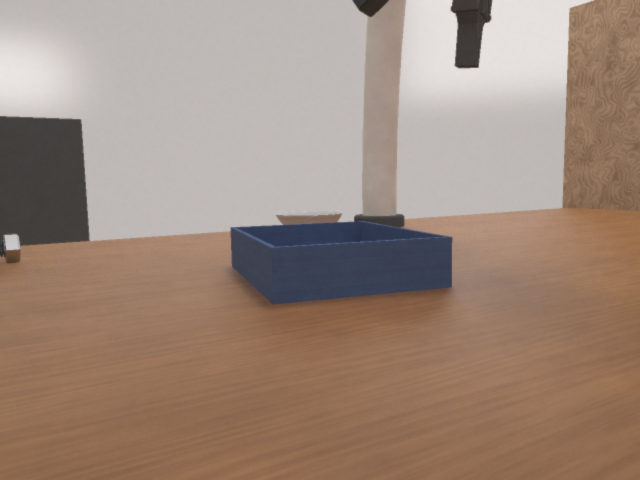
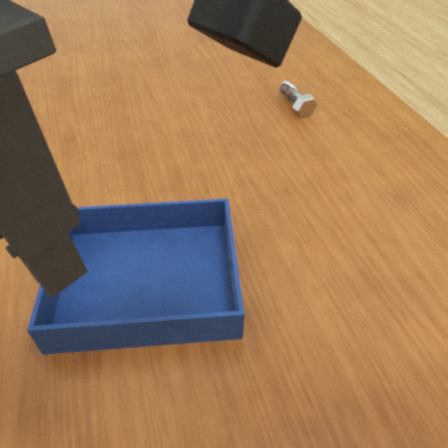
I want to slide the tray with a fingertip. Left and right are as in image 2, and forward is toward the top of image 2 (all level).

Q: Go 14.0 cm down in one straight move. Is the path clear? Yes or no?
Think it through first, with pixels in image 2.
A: Path of the gripper's tip: (61, 275) to (118, 400)
Height above the table: 18.6 cm to 4.6 cm
Nothing is in the way.
Answer: Yes
